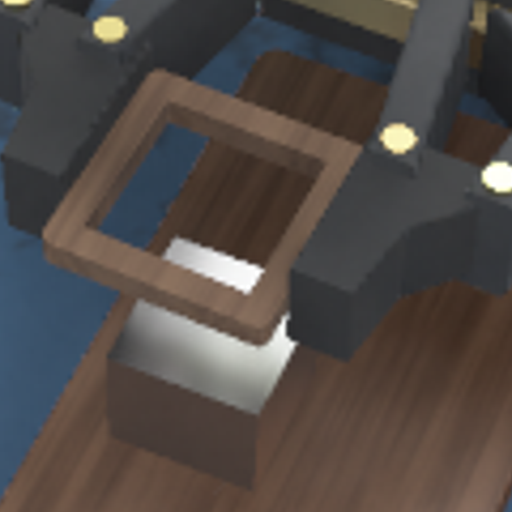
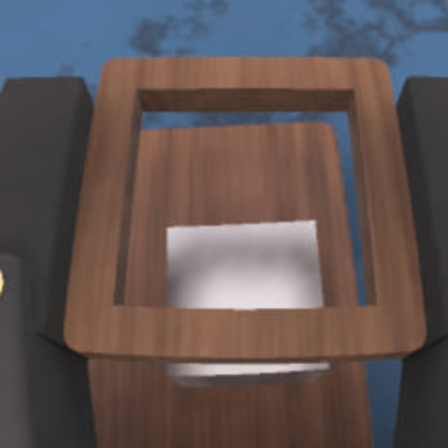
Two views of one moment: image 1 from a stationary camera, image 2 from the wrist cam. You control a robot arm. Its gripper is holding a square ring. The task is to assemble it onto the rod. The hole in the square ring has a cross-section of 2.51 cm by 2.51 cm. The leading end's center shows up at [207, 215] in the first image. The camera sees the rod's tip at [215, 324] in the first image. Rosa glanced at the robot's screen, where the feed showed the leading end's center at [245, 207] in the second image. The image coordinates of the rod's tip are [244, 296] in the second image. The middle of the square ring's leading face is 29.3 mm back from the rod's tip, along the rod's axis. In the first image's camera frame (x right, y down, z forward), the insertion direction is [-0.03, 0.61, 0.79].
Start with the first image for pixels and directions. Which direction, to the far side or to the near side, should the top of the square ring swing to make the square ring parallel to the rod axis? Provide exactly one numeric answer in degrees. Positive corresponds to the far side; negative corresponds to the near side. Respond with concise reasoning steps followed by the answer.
If it were straight, the square ring would be seen about 37° from end-on
It's seen about 37° from end-on
Its top leans 37 - 37 = 0°
So: 0

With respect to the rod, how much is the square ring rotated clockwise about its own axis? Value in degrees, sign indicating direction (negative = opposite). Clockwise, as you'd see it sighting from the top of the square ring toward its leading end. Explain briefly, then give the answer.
Across its leading end, its midline runs from [98, 172] to [319, 259]
Matched to the rod, that would run from [96, 175] to [321, 255]
So it's rolled about 3° clockwise
So: 3

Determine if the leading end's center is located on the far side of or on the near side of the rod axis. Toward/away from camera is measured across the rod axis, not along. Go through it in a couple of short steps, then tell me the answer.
The first image: leading end at [207, 215], rod at [215, 324]
The second image: leading end at [245, 207], rod at [244, 296]
Let g be the gap along the axis, d the offset away from the first image's camera, and s the offset to the right in the first image
s ≈ -1.7 mm
In the first image it looks 15.1 mm out along the axis: 0.57 g + 0.82 d = 15.1
In the second image it looks 9.7 mm out along the axis: 0.24 g - 0.91 d - 0.35 s = 9.7
Solving: g = 29.6 mm, d = -2.2 mm
So: near side

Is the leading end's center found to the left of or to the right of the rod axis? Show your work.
Leading end at [207, 215], rod at [215, 324]
Gap along the axis ≈ 29.3 mm
Pushed straight on, it lands at [204, 335]
Its miss has a component of 11.2 px left
Scale that way ≈ 6.72 px/mm
Offset = 11.2 / 6.72 = 1.7 mm
So: left
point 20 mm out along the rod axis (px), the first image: [218, 243]
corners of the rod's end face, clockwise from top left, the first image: [175, 236], [322, 291], [258, 415], [106, 357]
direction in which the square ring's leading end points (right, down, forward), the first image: [-0.01, 0.61, 0.79]
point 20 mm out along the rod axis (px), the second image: [241, 257]
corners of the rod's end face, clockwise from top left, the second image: [167, 227], [314, 220], [329, 368], [167, 375]
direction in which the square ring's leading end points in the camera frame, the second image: [0.00, 0.53, 0.85]
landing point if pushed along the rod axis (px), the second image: [248, 280]

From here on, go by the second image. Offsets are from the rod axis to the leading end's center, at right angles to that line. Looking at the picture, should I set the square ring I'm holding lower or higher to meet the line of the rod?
lower

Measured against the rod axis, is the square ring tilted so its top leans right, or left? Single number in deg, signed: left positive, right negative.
-1
